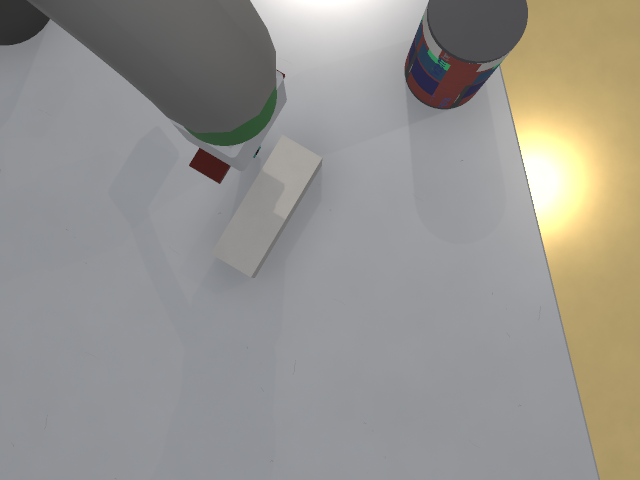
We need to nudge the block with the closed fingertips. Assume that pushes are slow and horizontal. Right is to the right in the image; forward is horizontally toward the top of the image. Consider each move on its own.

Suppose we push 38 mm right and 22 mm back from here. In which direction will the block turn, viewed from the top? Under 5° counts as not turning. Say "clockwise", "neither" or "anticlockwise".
clockwise

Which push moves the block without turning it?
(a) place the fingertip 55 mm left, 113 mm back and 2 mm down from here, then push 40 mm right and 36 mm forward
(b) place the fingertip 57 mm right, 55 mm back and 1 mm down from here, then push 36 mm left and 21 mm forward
(a)

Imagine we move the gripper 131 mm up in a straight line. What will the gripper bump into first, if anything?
Nothing

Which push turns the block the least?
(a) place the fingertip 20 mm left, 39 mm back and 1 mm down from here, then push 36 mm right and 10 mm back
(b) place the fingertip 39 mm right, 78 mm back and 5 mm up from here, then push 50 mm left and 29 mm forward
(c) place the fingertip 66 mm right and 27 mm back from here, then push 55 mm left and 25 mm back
(a)

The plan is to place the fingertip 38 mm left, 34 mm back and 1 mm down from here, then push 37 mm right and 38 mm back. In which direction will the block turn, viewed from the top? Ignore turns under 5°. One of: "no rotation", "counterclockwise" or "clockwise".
counterclockwise

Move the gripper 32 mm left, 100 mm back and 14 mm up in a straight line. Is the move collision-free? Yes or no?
No

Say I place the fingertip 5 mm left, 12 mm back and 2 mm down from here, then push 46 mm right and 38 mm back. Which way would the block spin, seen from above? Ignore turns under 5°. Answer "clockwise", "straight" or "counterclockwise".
clockwise

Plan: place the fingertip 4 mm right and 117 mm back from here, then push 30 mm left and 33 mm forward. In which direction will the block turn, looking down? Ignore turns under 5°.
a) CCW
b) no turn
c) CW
c

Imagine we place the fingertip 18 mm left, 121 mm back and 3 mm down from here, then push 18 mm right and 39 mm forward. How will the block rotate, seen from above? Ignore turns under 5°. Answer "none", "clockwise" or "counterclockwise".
none

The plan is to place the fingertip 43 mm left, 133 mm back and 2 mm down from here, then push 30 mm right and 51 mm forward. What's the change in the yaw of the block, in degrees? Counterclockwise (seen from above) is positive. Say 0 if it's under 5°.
0
